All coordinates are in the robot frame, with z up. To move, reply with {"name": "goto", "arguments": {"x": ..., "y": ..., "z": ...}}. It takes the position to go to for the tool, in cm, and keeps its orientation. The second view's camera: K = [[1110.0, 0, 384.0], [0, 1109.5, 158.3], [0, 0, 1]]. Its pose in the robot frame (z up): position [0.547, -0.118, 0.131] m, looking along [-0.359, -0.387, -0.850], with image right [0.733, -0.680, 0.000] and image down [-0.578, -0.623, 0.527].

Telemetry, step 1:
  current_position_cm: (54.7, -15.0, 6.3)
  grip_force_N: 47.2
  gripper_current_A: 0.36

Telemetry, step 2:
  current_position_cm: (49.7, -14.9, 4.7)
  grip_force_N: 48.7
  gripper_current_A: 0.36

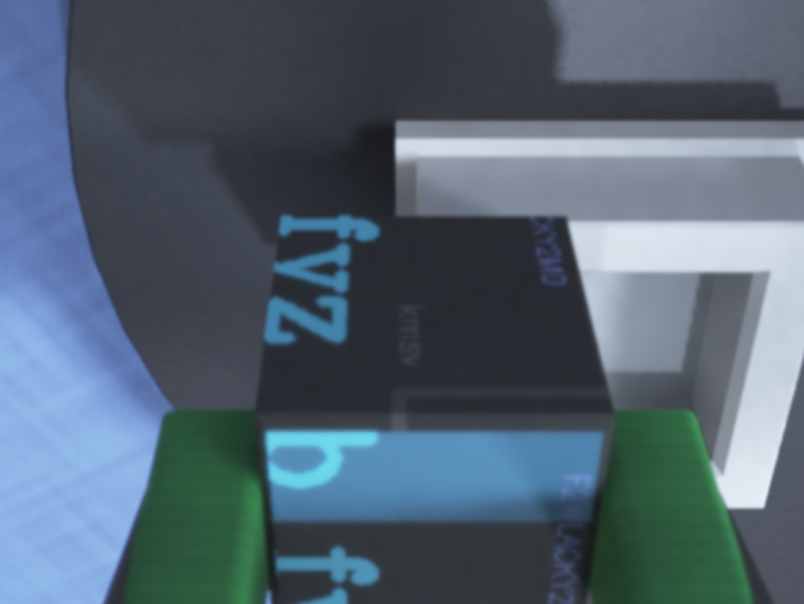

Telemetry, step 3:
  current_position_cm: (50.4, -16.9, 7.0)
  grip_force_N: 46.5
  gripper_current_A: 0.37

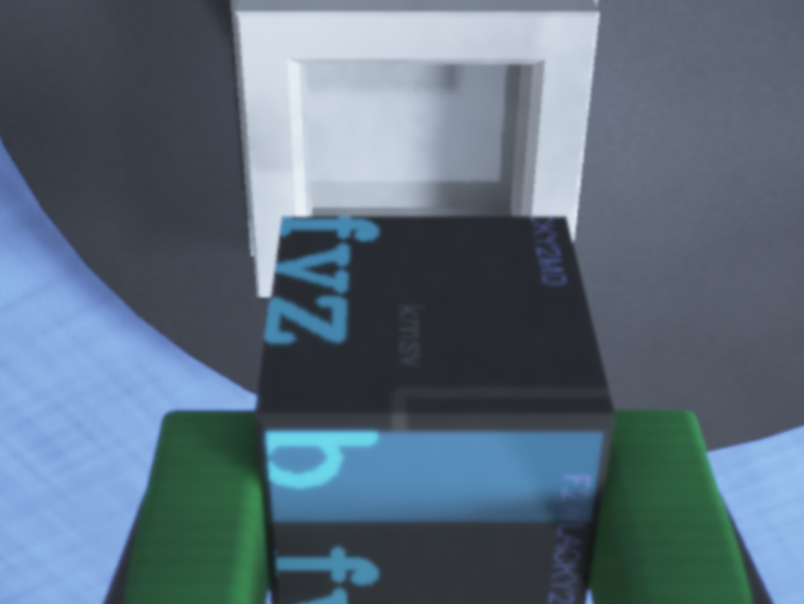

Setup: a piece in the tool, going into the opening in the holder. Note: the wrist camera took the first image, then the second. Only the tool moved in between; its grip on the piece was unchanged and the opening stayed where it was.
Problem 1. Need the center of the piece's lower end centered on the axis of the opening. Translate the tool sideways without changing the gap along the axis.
{"name": "goto", "arguments": {"x": 50.4, "y": -16.9, "z": 7.0}}

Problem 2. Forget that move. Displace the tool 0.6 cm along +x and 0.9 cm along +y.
{"name": "goto", "arguments": {"x": 51.0, "y": -16.0, "z": 7.0}}
